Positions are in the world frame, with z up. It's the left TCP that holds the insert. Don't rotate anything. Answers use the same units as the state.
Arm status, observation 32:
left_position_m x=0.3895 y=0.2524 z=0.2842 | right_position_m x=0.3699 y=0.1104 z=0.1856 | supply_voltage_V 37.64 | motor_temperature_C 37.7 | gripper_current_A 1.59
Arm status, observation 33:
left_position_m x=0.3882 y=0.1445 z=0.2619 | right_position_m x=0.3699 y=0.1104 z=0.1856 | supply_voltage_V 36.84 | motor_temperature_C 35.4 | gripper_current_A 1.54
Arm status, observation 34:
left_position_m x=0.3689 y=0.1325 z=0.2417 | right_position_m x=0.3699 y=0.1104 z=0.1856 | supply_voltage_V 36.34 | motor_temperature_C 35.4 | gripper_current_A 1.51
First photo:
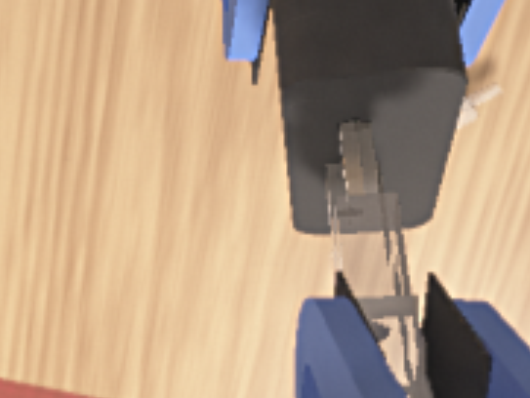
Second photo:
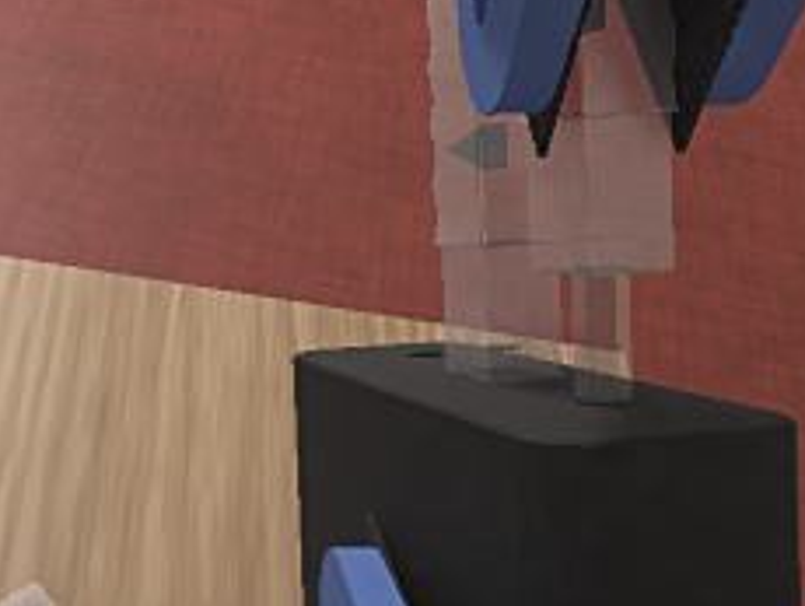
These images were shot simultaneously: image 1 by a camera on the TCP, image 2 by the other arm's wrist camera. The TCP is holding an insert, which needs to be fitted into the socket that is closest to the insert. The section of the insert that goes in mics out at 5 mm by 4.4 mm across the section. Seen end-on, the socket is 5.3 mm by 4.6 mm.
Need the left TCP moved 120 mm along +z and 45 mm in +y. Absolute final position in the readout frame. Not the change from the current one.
x=0.3689 y=0.1775 z=0.3617

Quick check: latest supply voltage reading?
36.34 V
